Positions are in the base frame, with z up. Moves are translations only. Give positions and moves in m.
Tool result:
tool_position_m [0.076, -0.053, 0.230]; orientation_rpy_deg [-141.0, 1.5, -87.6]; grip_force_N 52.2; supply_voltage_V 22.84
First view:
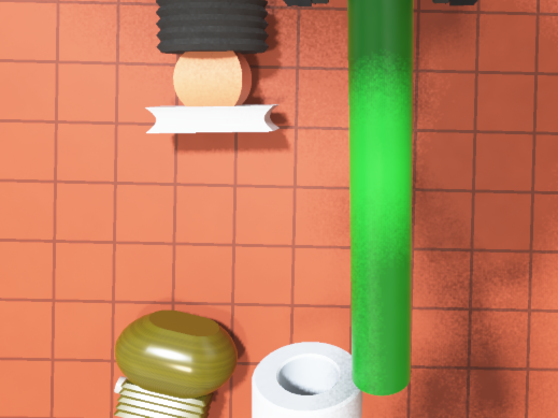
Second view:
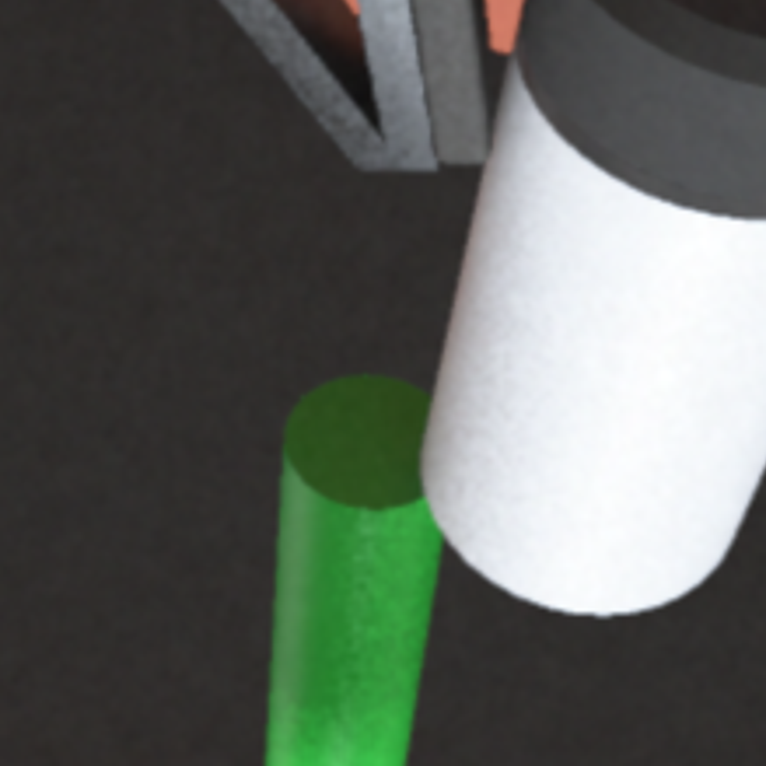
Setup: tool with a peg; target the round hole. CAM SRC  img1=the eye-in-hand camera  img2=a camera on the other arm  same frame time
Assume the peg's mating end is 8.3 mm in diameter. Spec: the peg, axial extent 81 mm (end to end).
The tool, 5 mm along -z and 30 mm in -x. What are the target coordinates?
[0.046, -0.053, 0.225]
